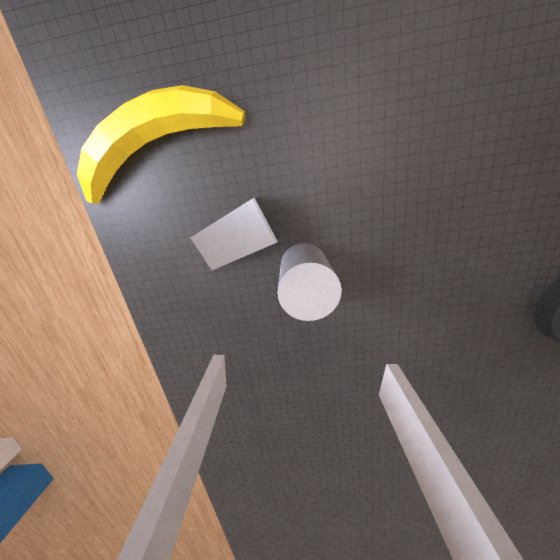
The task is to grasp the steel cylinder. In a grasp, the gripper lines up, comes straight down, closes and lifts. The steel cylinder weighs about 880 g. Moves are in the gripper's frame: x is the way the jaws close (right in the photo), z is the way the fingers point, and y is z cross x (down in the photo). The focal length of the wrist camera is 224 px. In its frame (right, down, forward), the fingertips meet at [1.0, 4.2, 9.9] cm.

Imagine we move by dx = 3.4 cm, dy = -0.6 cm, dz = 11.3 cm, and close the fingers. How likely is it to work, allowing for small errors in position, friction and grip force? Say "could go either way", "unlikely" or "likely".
unlikely

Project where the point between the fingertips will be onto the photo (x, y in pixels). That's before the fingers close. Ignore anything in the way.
[333, 278]

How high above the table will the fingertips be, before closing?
2.6 cm

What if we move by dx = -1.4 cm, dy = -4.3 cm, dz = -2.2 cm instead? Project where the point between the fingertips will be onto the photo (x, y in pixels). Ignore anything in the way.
[269, 311]

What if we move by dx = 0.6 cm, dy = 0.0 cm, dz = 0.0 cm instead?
[317, 375]
